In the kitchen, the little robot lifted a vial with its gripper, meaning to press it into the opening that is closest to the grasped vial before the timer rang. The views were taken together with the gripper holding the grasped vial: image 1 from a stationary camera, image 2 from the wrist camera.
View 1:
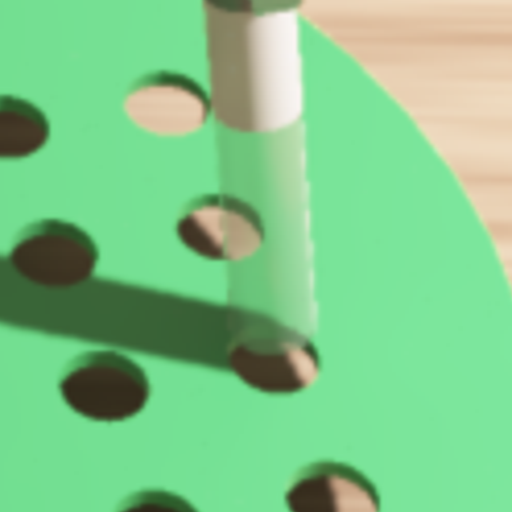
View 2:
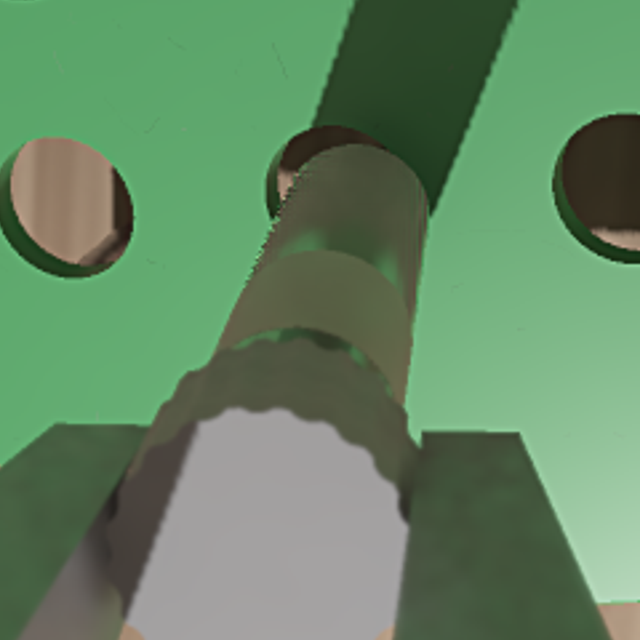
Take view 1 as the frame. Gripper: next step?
Swing the vial's back end 12° to the right and 11° toward the viewer, pivoting on its leading end. Move the vial 1 mm to the right and 2 mm toward the viewer. Then guide it straight in.
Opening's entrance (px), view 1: [274, 358]
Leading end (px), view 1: [273, 331]
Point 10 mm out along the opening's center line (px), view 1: [282, 313]
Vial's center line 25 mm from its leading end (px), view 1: [262, 189]
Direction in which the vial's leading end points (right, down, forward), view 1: [0.17, 0.84, 0.51]
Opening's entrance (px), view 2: [338, 199]
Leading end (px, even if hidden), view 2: [356, 213]
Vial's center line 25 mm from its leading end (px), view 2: [335, 287]
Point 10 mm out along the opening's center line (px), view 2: [299, 239]
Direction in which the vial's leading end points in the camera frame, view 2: [-0.03, -0.22, 0.98]
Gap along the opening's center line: 3 mm
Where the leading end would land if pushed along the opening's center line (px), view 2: [367, 202]
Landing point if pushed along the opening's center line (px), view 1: [271, 344]
